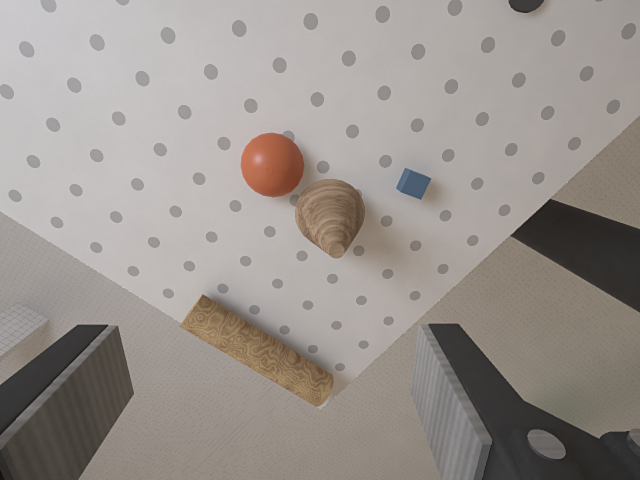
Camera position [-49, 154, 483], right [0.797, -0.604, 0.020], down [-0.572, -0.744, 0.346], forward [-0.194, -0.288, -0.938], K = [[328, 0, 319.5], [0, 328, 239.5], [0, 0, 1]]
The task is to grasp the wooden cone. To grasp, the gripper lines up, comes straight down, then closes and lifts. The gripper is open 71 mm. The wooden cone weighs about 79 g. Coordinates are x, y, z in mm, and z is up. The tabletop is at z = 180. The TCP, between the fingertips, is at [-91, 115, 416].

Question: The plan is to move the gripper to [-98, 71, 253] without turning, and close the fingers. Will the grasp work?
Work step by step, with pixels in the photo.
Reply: Open fingertips: [281, 253] and [375, 253]
Their height above the table: 73 mm
Way in: clear.
The fingers overlap it by 21 mm from their tips.
Width at the pads: 22 mm
Once gripped, the pads press on it about 15° from head-on.
Weight: about 79 g
Center of mass: [331, 222], 5 mm horizontally from the middle of where it's gripped
The pads can hold that.
Answer: Yes.
